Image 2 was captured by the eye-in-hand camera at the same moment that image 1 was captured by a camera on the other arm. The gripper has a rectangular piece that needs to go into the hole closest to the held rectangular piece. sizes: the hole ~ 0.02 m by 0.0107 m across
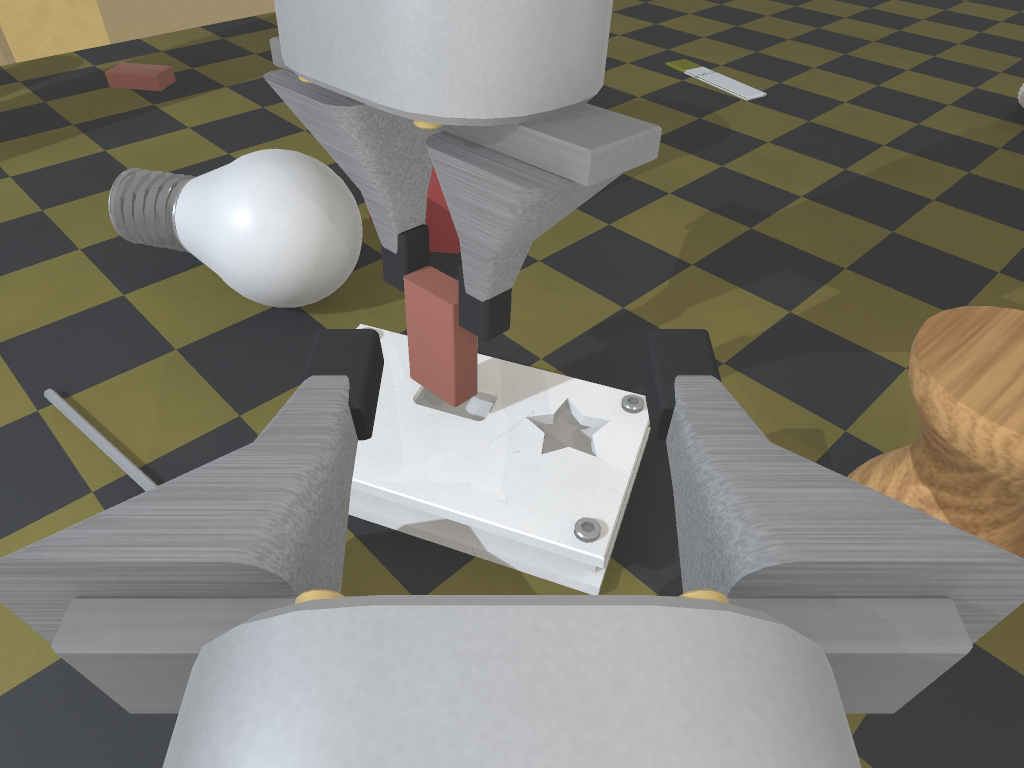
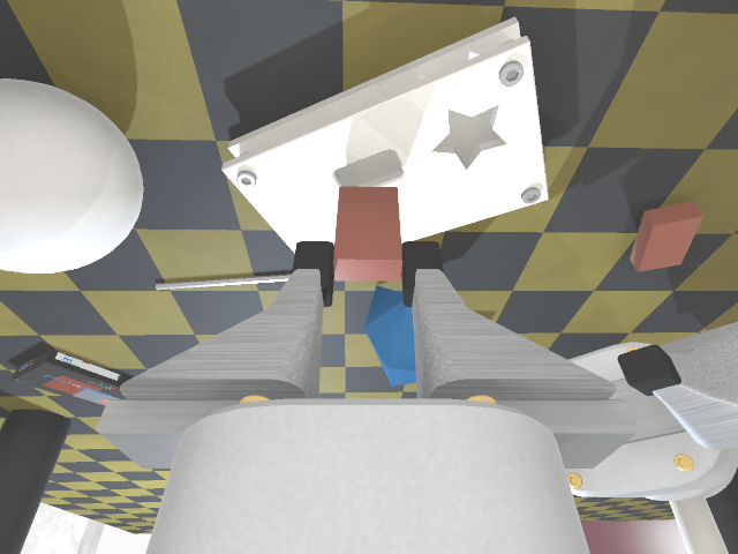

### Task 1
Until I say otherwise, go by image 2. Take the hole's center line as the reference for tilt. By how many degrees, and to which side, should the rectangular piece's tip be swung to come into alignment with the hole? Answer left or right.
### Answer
2 degrees, left
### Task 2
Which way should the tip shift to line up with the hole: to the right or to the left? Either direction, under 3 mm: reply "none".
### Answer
none
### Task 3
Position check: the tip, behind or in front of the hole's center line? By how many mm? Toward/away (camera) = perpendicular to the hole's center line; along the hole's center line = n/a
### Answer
behind, 4 mm
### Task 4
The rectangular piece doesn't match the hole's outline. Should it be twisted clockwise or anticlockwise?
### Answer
anticlockwise
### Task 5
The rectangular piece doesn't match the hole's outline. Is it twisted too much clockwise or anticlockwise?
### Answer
clockwise
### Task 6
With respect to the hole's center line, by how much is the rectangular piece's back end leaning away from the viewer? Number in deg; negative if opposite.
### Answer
-3
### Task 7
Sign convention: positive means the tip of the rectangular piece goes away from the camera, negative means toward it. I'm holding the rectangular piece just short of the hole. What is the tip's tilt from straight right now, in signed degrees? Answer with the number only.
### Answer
3
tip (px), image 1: [443, 385]
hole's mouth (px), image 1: [455, 397]
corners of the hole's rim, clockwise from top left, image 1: [430, 376], [497, 394], [482, 420], [413, 401]
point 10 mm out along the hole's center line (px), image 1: [454, 369]
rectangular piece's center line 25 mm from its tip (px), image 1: [440, 302]
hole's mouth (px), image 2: [368, 174]
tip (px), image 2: [368, 197]
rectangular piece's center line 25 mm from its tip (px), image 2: [367, 256]
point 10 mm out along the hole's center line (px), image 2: [369, 196]
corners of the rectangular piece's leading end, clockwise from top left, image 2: [339, 186], [397, 186], [396, 208], [340, 208]
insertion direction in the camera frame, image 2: [-0.03, -0.78, 0.62]
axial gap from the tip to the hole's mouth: 7 mm
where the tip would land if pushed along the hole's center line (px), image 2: [367, 183]
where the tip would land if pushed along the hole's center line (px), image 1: [444, 403]
